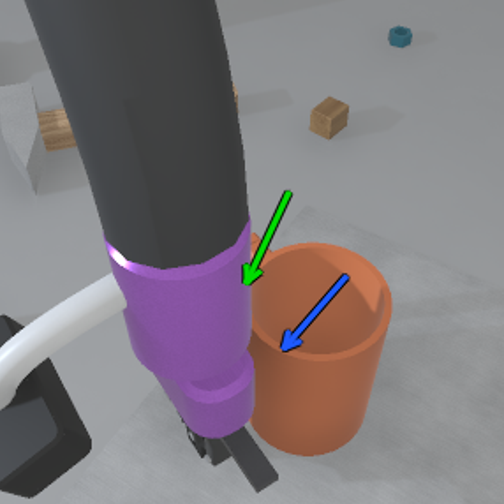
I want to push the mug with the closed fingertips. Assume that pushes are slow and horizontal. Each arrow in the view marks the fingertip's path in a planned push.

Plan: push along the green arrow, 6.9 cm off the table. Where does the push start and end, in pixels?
From (288, 193) to (247, 281)

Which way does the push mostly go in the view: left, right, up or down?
down

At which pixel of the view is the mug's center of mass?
(302, 351)

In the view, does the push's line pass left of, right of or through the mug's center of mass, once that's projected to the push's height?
Left of it

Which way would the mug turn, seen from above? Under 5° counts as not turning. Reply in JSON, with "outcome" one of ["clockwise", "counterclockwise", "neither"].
{"outcome": "counterclockwise"}
